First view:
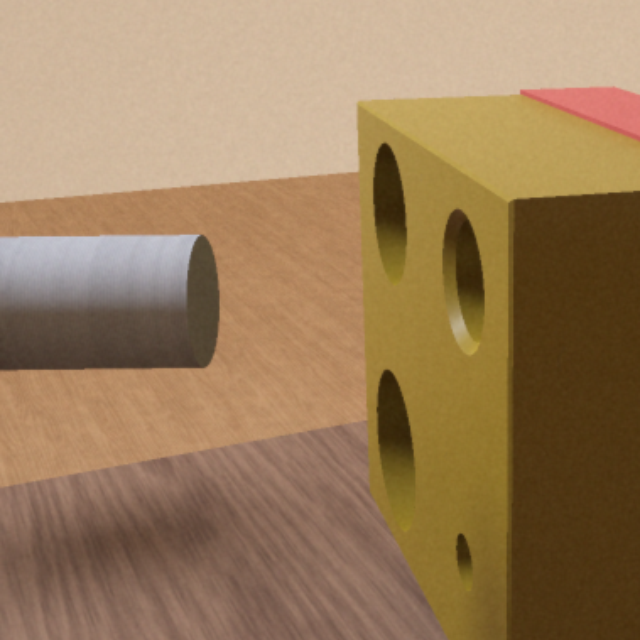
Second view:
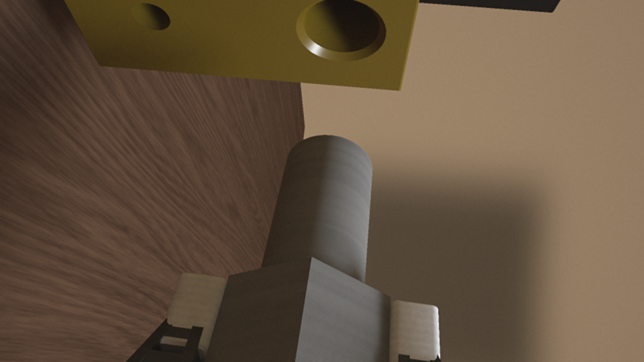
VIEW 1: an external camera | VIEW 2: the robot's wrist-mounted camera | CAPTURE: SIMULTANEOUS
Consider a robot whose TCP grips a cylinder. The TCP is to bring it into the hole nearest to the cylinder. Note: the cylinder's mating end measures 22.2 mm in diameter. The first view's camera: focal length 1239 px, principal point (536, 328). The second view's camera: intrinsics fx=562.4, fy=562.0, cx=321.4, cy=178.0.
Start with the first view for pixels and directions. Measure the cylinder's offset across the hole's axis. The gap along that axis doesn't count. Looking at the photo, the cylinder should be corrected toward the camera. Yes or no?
No

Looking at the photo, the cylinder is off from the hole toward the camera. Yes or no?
Yes

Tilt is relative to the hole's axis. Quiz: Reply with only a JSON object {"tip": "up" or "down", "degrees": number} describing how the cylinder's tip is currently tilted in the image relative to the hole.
{"tip": "down", "degrees": 4.3}

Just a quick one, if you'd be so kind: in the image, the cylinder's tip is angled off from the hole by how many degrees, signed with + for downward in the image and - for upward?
+4.3°

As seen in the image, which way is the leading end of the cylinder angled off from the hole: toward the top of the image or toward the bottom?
bottom

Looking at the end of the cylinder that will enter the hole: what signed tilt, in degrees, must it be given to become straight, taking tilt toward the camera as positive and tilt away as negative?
-18.1°

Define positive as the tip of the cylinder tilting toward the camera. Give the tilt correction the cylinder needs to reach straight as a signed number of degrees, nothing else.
-18.1

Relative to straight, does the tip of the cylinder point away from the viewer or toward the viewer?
toward
